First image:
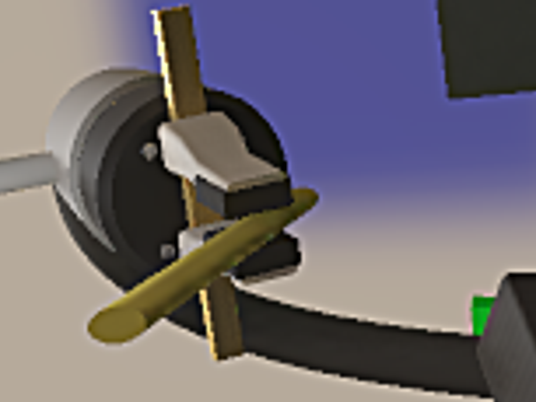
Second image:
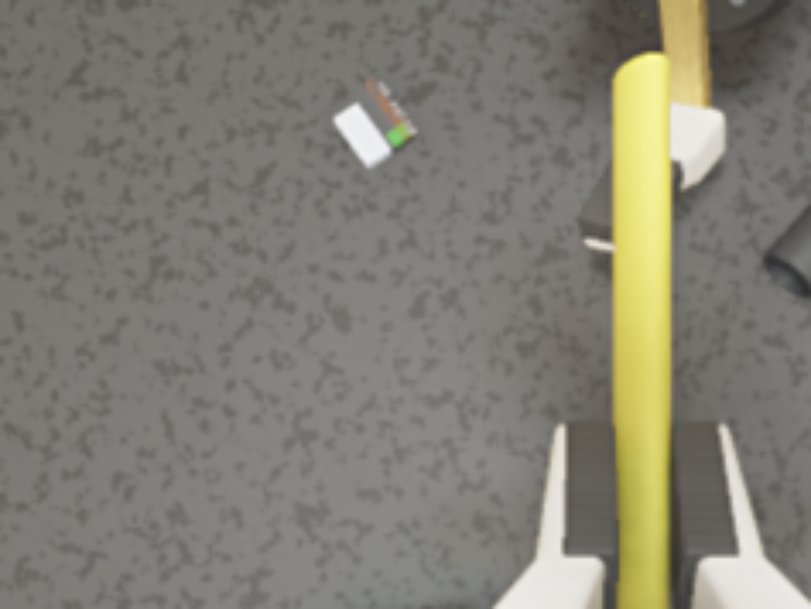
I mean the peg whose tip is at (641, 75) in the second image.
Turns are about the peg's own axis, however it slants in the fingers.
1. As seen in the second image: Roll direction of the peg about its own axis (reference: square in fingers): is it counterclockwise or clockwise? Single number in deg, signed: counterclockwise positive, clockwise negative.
-16
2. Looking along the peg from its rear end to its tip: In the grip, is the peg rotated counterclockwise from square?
No
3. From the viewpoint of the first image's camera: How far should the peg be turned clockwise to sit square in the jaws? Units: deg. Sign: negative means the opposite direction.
16
